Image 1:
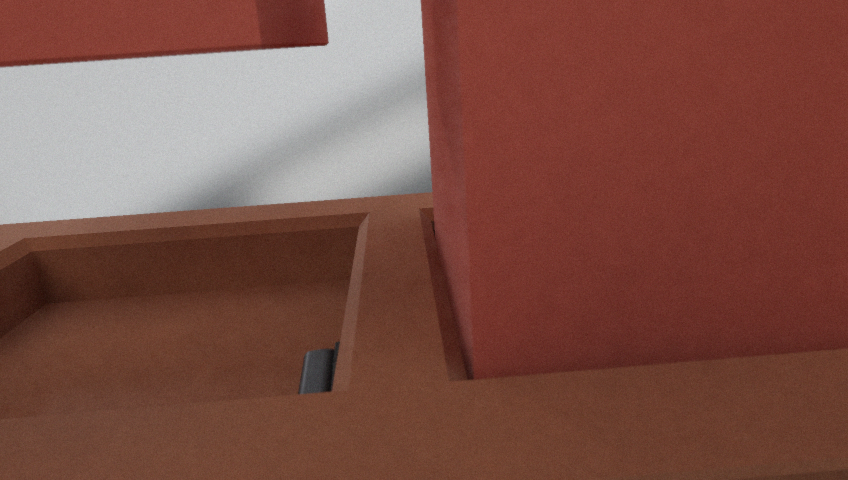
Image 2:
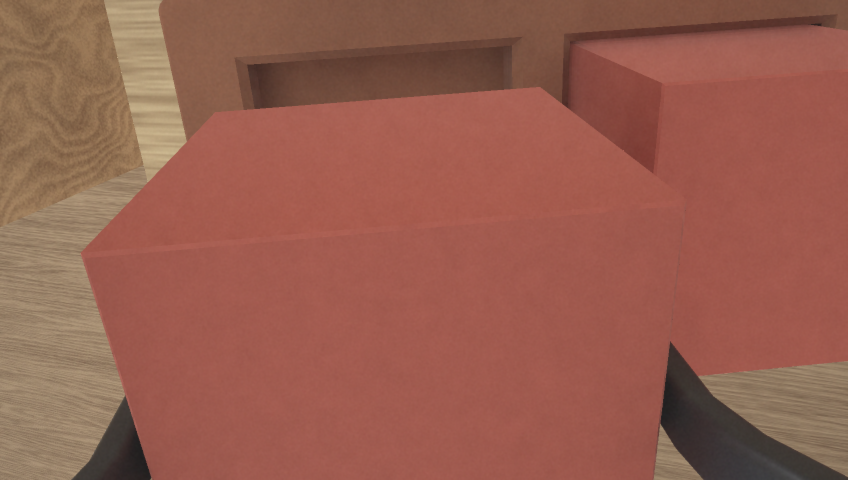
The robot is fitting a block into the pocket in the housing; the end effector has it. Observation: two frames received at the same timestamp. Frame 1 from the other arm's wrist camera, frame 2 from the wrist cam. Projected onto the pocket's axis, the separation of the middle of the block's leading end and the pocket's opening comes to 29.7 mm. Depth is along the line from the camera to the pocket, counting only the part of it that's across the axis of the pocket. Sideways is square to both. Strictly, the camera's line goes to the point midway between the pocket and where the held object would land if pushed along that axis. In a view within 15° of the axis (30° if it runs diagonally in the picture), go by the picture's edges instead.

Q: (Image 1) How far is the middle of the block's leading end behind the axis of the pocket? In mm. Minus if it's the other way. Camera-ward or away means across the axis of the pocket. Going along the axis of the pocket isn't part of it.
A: -2
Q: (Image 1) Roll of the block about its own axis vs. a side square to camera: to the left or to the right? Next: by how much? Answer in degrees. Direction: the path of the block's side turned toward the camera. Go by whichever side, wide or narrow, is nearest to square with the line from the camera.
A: left, 26 degrees
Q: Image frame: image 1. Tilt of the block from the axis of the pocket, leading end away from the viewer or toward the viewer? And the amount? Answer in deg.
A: 0 degrees
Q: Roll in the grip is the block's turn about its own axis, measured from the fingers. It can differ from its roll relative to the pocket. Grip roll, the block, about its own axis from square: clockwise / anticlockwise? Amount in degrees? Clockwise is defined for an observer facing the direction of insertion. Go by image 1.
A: 0 degrees
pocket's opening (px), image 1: (131, 288)
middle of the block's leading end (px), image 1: (63, 63)
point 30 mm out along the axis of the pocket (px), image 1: (81, 59)
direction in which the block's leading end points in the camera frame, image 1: [0.06, 0.95, 0.30]
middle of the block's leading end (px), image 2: (392, 245)
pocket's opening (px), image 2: (391, 183)
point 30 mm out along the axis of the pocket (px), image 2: (397, 234)
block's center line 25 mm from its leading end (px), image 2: (398, 310)
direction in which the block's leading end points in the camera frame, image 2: [-0.08, -0.41, 0.91]
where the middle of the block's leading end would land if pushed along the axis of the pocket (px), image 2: (388, 193)
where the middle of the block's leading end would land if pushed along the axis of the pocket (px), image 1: (116, 296)
